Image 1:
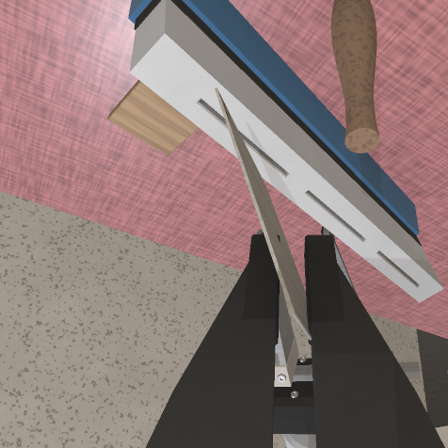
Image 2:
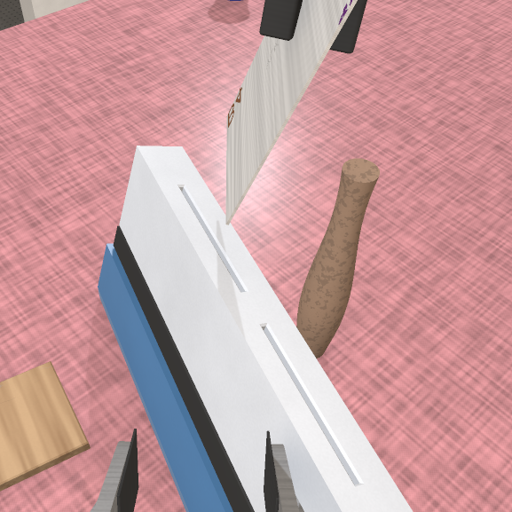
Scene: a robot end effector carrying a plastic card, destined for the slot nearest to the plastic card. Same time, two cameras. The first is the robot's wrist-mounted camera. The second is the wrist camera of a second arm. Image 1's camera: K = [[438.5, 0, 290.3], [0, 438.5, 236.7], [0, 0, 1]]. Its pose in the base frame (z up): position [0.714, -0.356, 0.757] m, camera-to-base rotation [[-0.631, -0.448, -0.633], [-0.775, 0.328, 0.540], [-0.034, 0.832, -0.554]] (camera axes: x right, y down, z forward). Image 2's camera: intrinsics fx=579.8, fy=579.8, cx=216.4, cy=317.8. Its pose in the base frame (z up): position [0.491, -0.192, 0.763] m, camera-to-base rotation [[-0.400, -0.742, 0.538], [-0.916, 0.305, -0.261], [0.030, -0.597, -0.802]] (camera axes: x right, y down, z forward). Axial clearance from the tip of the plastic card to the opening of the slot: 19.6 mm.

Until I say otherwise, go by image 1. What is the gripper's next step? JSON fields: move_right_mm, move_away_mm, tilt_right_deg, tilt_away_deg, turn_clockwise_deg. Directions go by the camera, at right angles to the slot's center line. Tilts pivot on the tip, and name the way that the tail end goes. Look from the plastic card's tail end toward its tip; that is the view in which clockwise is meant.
{"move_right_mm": 2.0, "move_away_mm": 12.7, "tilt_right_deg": -6, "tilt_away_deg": -8, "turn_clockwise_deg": -23}
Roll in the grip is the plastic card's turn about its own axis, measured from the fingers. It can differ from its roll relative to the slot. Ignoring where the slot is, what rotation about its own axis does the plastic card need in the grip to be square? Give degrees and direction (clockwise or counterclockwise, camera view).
16° clockwise
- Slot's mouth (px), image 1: (248, 141)
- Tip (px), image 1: (243, 143)
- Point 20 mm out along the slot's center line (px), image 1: (254, 169)
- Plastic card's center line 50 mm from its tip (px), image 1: (280, 245)
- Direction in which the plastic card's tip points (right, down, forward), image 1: [-0.29, -0.77, 0.57]
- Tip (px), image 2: (227, 167)
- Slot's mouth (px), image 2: (210, 234)
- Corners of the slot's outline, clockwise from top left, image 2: (180, 186), (184, 186), (245, 288), (240, 289)
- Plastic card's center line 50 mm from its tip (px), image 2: (294, 35)
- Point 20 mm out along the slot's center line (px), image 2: (227, 187)
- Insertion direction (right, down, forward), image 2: [-0.29, 0.66, 0.69]
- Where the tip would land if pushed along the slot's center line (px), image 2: (211, 212)
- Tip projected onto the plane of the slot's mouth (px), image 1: (238, 116)
